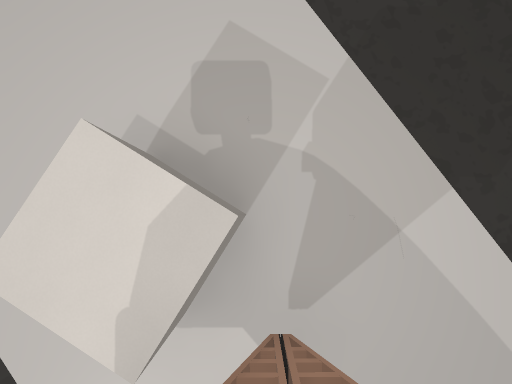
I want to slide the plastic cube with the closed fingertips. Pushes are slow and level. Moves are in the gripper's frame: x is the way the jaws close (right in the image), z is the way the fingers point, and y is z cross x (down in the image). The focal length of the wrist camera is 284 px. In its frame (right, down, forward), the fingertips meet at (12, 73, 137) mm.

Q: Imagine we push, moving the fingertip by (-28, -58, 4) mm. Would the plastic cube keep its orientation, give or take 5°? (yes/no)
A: no

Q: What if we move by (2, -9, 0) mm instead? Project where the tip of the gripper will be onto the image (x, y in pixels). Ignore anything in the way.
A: (284, 324)
